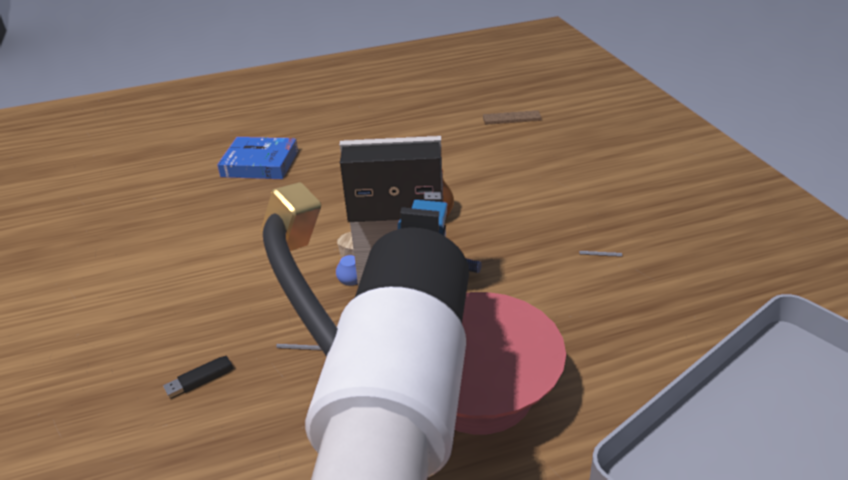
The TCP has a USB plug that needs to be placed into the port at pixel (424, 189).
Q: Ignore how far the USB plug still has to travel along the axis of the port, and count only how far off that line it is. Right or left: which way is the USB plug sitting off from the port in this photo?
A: right
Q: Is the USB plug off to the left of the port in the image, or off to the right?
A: It's off to the right.
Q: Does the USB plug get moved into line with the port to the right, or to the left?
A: left
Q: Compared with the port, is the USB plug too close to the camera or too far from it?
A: Too close
